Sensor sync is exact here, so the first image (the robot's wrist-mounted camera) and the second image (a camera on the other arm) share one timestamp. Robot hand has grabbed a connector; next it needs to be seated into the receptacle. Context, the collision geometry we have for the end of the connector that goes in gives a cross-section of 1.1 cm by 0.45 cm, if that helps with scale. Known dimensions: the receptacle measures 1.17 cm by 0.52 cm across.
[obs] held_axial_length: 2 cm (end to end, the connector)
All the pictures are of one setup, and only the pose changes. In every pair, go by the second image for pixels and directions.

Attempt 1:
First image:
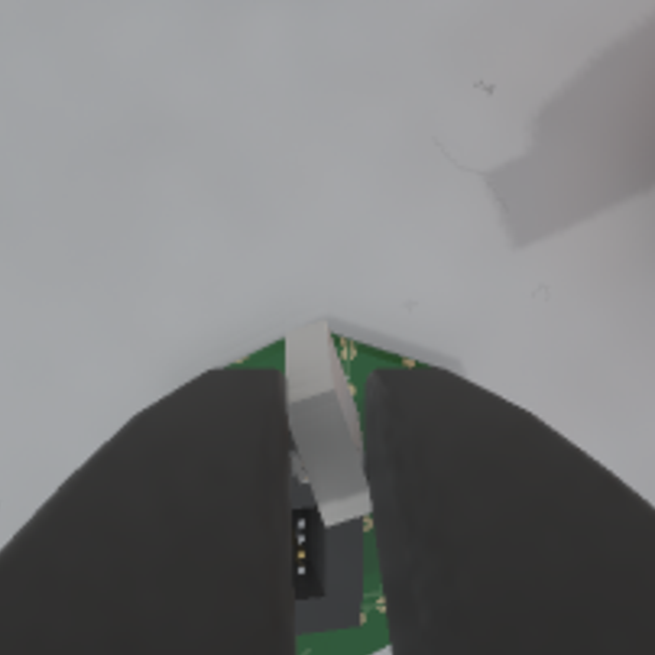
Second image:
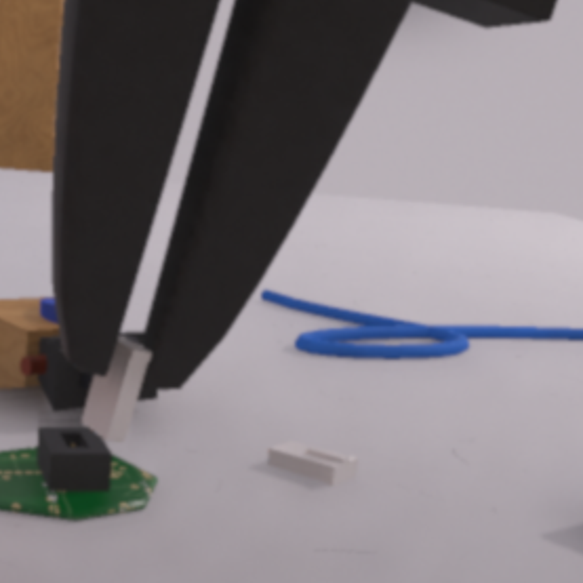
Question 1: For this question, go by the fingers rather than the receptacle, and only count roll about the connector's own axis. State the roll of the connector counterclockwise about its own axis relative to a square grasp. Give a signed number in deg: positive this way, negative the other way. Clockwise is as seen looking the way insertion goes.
19
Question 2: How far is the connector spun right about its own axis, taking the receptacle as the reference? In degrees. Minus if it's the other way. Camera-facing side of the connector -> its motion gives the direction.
19
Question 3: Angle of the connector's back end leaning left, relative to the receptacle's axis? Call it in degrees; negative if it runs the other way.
-11
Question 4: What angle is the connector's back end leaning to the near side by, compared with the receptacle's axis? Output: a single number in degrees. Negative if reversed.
-2
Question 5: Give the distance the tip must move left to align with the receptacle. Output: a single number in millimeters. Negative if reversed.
6.1

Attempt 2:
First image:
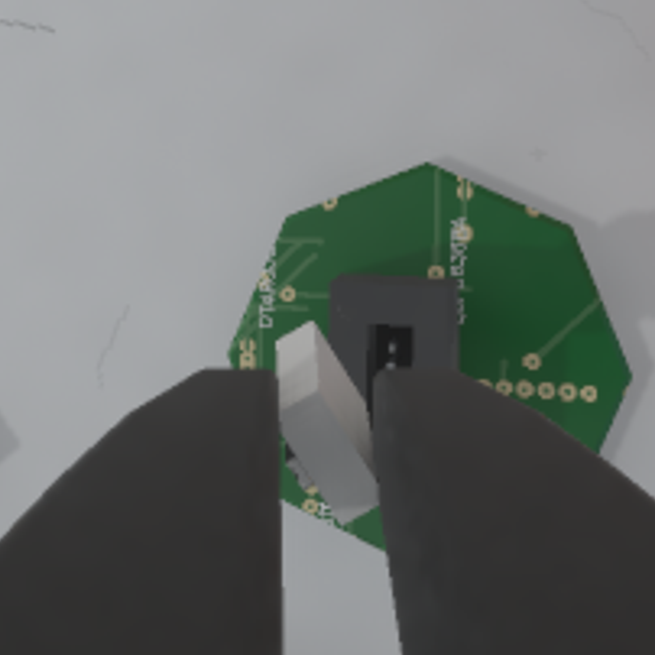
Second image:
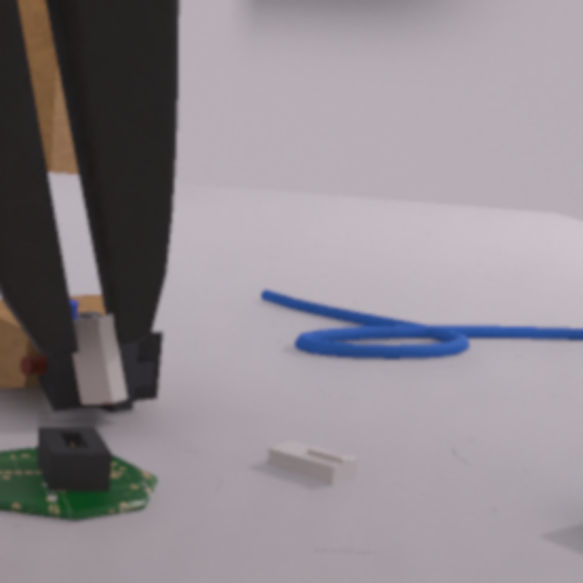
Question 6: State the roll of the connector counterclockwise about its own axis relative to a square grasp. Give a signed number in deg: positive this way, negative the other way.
31
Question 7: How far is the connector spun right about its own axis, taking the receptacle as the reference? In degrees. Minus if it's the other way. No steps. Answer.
31
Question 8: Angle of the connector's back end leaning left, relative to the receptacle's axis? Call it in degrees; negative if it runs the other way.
14
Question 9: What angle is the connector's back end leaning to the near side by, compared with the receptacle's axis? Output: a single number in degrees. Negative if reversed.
-9
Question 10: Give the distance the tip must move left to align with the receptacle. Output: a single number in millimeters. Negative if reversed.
6.4

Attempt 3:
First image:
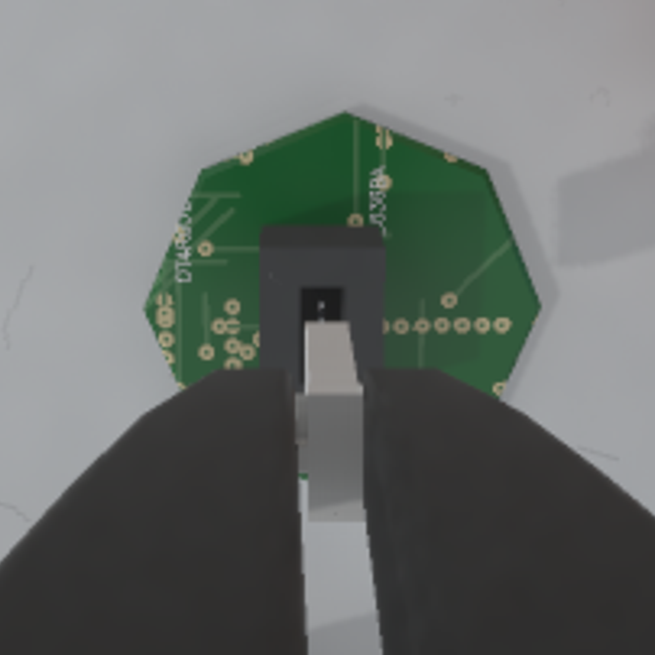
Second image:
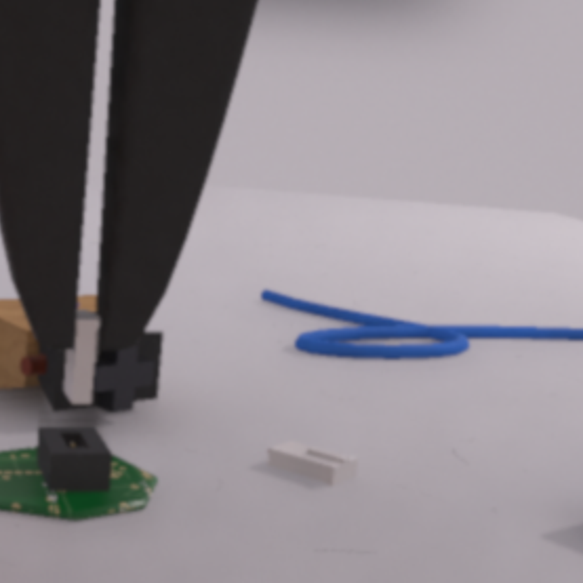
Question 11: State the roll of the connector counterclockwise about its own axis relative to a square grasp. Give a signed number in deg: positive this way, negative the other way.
0
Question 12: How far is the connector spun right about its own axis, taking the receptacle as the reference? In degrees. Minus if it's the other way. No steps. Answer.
0
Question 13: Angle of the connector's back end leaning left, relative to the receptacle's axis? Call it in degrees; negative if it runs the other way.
0
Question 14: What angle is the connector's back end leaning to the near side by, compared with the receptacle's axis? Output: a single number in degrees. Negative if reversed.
0
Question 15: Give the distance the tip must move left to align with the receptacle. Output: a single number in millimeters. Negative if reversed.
0.0

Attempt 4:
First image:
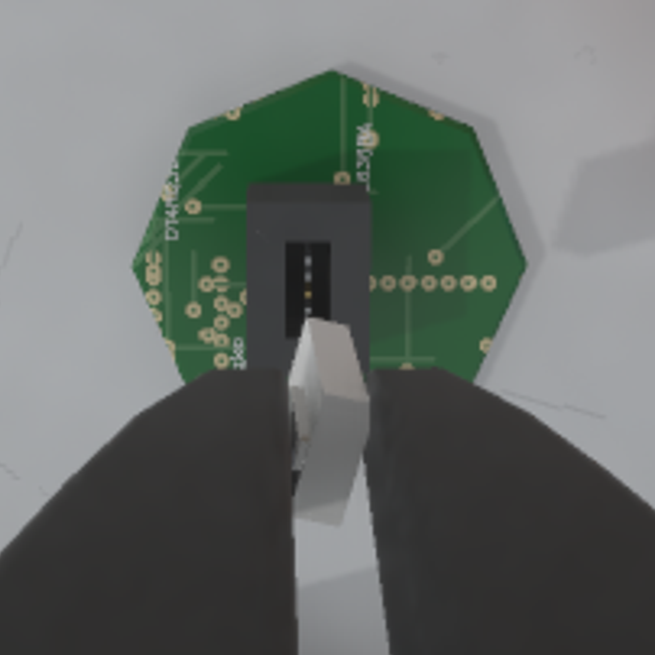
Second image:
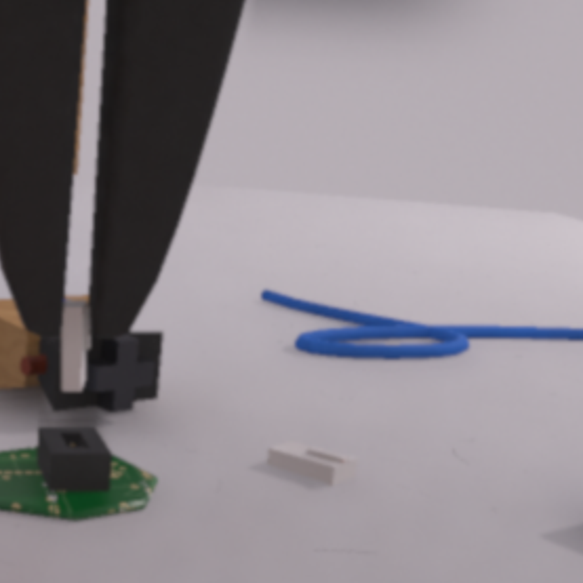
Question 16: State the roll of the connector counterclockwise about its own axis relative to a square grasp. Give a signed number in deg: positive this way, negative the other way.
-15
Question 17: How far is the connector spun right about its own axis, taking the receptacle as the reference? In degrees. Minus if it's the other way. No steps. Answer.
-15
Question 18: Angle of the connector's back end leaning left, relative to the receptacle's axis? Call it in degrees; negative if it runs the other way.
4
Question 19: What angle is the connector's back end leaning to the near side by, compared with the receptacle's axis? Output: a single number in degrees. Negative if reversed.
-1
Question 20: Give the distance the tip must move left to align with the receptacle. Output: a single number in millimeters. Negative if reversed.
-1.0
